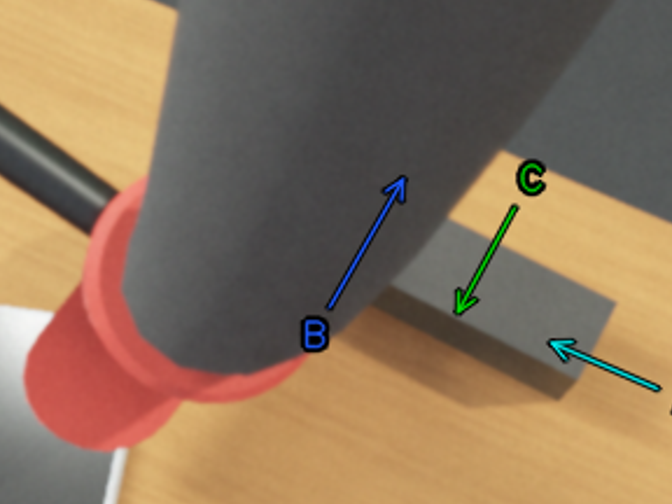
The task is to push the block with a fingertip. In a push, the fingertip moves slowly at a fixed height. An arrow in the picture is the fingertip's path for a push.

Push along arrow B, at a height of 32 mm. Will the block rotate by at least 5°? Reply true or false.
true
